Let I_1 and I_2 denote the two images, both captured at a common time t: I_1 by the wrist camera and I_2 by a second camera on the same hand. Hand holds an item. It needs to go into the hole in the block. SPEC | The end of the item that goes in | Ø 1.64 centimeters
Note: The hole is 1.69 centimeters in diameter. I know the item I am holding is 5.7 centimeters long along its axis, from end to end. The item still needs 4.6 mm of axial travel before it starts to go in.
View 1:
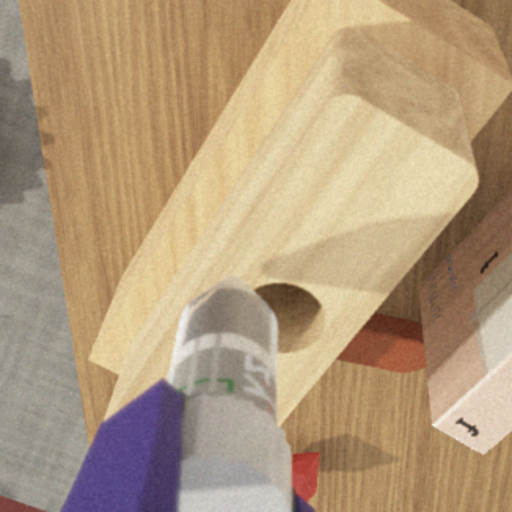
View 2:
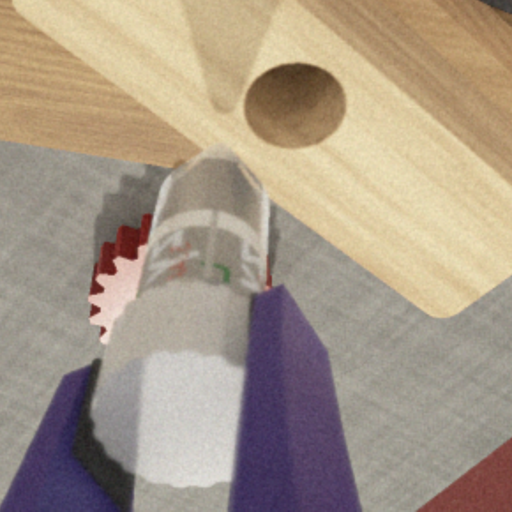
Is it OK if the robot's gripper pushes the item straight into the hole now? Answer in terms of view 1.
Not yet. Tilt the item's tail end 3° left and 5° farther from the camera, pivoting on its leading end. Shift the item 10 mm right and 9 mm farther from the camera. Then push it straight in.
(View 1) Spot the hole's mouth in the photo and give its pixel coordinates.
[281, 318]
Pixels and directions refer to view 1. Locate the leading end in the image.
[233, 285]
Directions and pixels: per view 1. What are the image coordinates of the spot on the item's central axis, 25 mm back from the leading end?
[224, 366]
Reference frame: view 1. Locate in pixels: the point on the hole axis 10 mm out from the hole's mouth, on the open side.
[277, 352]
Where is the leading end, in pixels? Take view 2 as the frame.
[220, 153]
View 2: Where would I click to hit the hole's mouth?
[295, 106]
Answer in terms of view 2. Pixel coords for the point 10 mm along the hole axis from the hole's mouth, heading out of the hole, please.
[298, 142]
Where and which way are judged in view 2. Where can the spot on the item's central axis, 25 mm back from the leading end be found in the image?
[208, 247]
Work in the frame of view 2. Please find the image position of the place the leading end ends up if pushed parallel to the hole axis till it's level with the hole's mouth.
[220, 137]
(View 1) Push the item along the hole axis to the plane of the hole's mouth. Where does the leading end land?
[236, 271]
